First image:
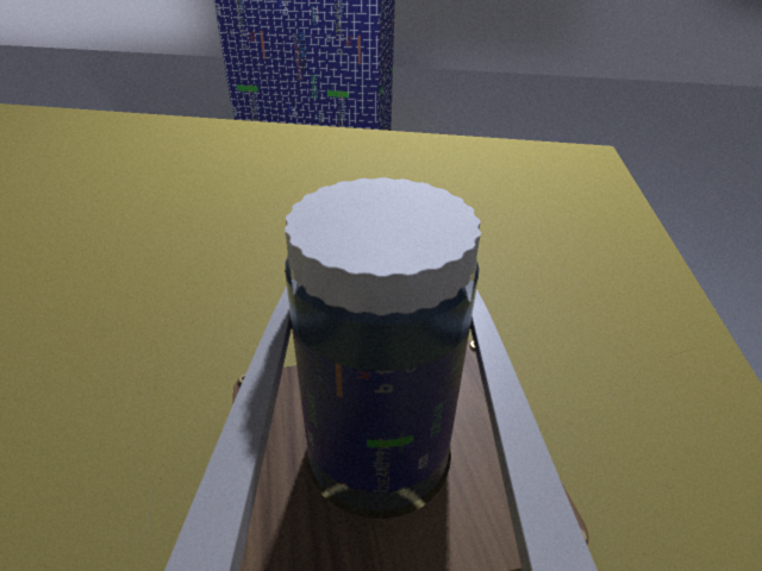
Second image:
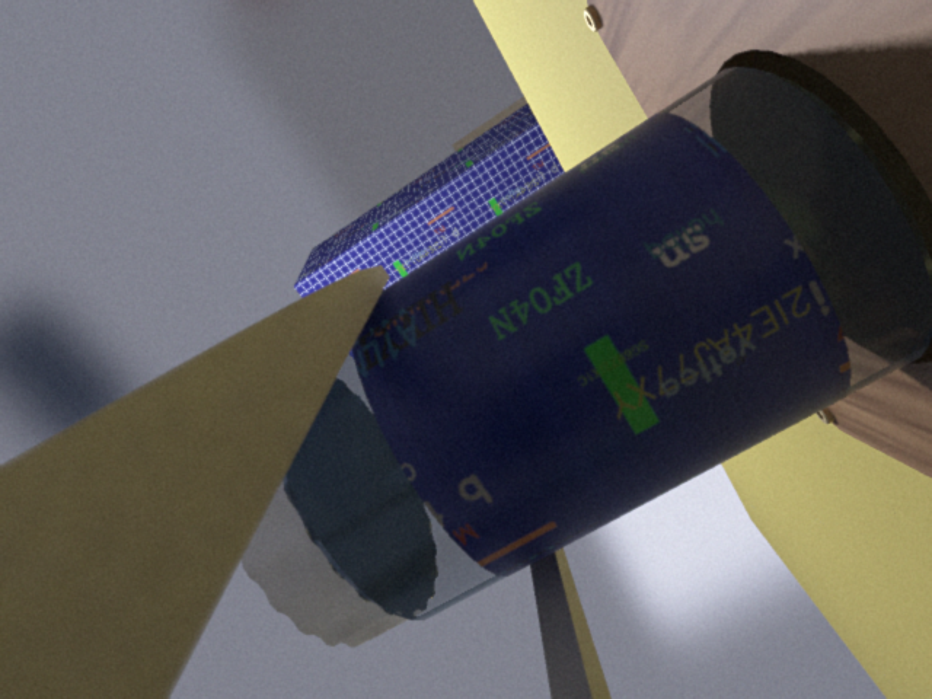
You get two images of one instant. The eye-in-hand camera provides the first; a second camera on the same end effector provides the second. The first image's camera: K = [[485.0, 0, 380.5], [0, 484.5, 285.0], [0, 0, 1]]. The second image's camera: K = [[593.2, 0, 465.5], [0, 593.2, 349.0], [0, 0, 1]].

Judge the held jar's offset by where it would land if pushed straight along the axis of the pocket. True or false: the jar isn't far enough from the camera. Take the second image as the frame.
False
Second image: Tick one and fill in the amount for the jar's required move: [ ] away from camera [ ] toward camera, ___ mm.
Toward camera, 0.9 mm
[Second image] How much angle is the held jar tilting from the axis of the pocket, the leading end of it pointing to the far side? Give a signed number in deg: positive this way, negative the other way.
0
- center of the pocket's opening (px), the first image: x=378, y=447
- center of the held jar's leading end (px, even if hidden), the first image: x=378, y=445
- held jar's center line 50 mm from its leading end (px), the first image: x=380, y=359
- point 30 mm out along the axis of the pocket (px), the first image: x=380, y=399
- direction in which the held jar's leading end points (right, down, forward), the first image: [-0.02, 0.80, 0.60]
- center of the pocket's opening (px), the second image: x=811, y=214
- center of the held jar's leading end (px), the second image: x=808, y=216
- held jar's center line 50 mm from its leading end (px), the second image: x=553, y=366
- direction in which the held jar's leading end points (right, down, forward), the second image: [0.84, -0.51, -0.16]
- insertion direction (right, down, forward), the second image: [0.84, -0.51, -0.16]
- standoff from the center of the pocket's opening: 0.2 mm
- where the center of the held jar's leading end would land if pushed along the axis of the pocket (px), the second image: x=809, y=215
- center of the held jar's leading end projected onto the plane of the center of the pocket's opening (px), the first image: x=378, y=446
